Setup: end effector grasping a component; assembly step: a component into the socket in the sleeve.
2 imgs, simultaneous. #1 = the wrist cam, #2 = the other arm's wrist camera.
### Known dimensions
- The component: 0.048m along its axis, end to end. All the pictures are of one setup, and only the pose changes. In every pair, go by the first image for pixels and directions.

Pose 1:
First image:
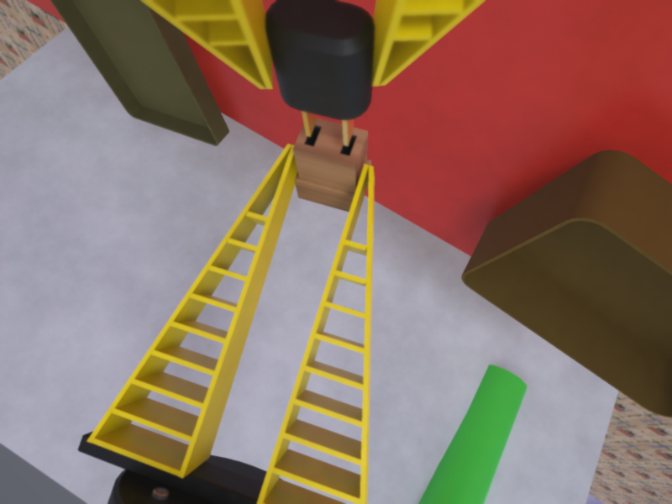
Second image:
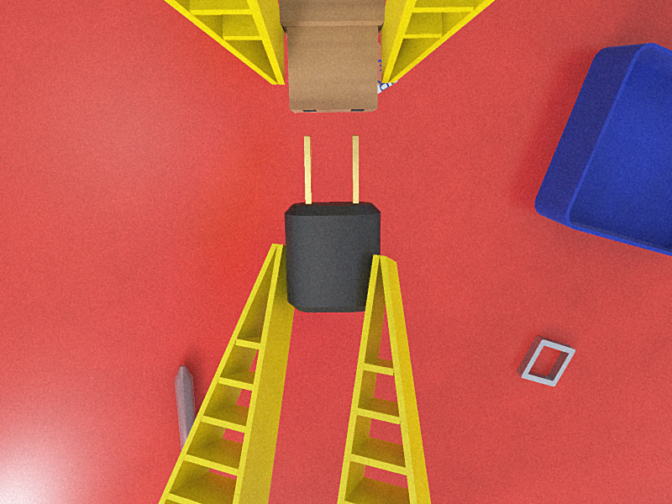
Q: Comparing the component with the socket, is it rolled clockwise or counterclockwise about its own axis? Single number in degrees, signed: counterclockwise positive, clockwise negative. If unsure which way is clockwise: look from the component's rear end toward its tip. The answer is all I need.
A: +1
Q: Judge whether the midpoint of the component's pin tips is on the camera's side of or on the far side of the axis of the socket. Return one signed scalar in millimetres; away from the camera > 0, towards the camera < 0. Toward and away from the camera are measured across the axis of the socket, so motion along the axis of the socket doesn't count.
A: -1.9
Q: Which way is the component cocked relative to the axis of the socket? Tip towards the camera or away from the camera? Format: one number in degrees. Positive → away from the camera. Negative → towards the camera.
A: +1
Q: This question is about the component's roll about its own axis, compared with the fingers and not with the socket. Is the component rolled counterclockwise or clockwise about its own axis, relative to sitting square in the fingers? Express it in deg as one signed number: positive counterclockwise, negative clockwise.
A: -20
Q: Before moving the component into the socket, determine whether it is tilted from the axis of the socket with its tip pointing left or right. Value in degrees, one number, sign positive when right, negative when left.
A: +1
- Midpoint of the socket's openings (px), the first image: [330, 140]

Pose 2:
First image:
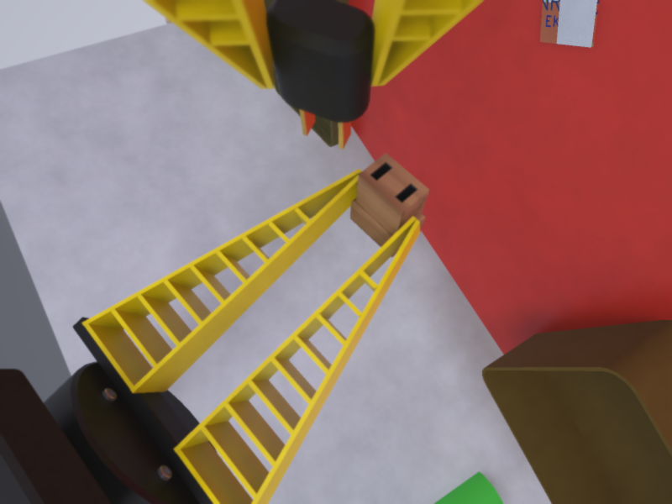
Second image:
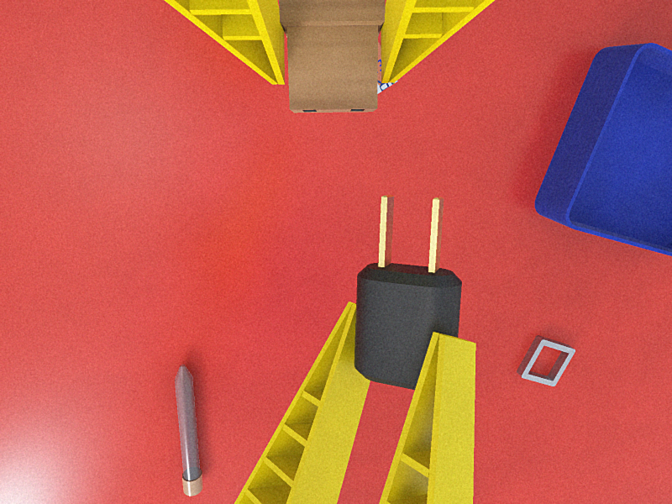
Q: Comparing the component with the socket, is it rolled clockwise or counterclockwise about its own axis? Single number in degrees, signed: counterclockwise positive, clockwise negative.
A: +23
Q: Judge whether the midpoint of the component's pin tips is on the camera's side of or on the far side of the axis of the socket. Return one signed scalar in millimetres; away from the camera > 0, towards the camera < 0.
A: +1.8
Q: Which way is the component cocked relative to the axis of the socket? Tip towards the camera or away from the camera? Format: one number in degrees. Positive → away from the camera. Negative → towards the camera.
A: +4
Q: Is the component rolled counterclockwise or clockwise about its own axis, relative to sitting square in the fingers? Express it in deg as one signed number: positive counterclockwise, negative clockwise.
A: -26
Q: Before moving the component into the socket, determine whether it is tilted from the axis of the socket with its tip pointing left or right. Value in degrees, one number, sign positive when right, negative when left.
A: +1
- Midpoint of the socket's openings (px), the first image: [393, 182]

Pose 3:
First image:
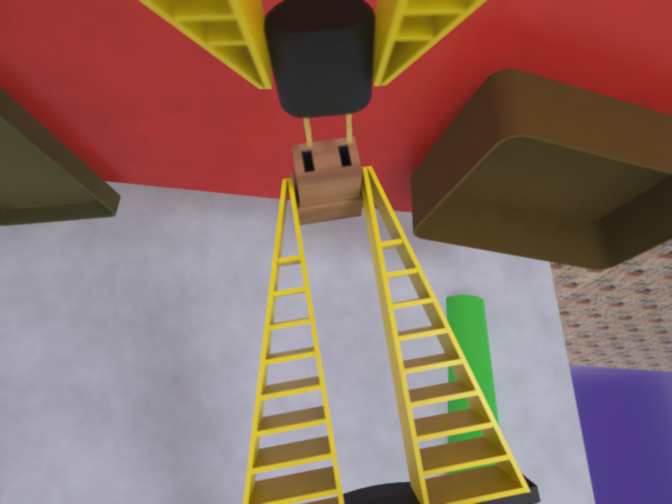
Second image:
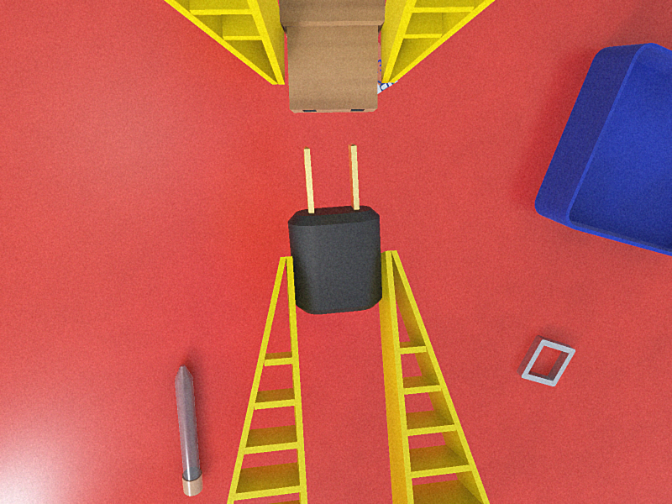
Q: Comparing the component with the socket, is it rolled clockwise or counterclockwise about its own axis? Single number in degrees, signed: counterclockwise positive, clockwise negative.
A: -5
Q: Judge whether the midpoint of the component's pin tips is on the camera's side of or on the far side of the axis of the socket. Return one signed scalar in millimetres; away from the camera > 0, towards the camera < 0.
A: +2.4
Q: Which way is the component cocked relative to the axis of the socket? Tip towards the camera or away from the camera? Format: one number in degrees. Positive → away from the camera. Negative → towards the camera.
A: -3
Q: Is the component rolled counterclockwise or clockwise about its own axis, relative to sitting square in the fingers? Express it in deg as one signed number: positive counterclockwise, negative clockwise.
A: +2
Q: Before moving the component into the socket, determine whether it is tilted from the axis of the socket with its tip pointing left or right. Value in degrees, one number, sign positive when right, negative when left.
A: +3
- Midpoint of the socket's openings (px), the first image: [326, 158]
